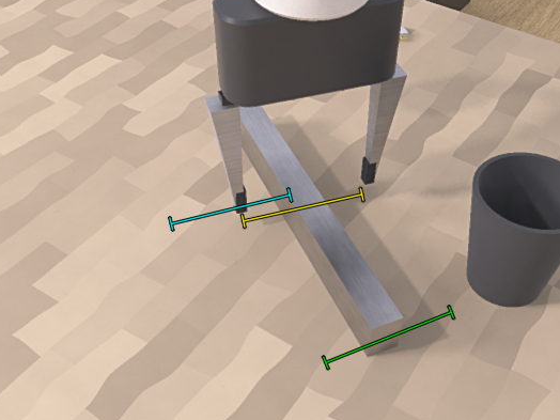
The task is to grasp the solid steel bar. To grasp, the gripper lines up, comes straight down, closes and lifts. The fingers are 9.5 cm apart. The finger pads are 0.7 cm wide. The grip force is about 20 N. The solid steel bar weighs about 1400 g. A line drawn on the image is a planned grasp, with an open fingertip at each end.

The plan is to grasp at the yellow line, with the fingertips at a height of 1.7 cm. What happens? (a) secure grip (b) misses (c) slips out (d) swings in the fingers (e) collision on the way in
a
